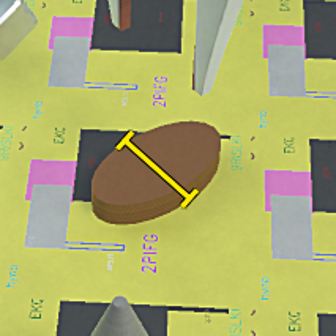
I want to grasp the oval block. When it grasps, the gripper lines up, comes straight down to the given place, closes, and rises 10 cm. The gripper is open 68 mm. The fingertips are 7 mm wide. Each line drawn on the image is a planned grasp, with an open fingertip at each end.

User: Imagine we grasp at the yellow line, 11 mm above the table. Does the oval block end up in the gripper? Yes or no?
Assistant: Yes
